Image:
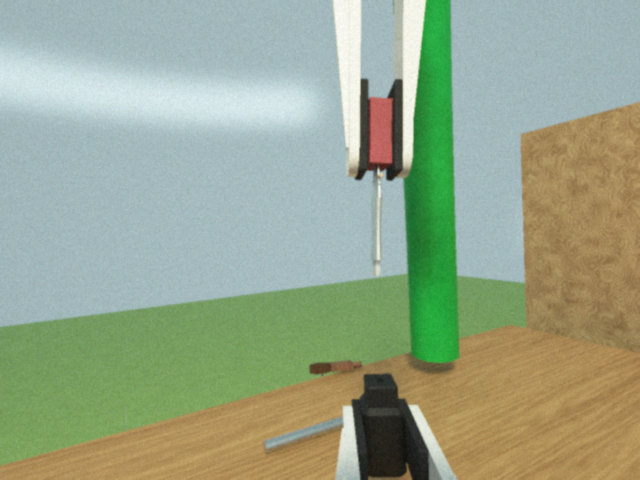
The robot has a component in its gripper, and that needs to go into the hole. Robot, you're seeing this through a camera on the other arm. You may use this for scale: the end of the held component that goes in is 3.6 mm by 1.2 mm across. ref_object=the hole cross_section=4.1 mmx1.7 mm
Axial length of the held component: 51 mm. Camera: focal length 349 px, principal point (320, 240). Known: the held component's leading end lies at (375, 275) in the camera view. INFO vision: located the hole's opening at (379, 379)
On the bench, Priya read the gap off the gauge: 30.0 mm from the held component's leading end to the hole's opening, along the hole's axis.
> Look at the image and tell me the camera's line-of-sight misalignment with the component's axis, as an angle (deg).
88 deg
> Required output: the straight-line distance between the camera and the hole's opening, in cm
11.0 cm
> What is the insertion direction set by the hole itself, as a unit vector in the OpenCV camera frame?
[0.03, 1.00, -0.04]
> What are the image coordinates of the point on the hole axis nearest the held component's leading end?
(375, 275)
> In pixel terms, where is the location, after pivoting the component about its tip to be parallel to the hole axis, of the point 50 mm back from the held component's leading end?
(369, 107)
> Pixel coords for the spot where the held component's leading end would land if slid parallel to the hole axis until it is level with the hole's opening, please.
(379, 380)
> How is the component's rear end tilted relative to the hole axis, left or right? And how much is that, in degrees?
Right, 2 deg
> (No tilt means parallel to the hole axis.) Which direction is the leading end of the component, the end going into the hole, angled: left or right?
left
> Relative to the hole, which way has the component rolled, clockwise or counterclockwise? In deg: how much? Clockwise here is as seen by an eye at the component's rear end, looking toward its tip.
Hard to tell from this view: probably between 11 deg clockwise and 27 deg counterclockwise. A closer look or another angle would help.
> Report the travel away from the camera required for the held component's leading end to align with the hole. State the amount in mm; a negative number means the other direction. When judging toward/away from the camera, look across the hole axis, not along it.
0.2
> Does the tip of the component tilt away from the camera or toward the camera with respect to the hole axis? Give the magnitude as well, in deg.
Toward, 1 deg
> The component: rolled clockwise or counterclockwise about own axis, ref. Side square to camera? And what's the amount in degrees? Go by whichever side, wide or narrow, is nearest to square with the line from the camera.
Can't tell exactly from this view: probably between 11 deg clockwise and 27 deg counterclockwise. A closer look or another angle would help.
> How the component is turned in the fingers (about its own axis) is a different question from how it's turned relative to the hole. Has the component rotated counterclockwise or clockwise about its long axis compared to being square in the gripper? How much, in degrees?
Hard to tell from this view: probably between 6 deg clockwise and 32 deg counterclockwise. A closer look or another angle would help.
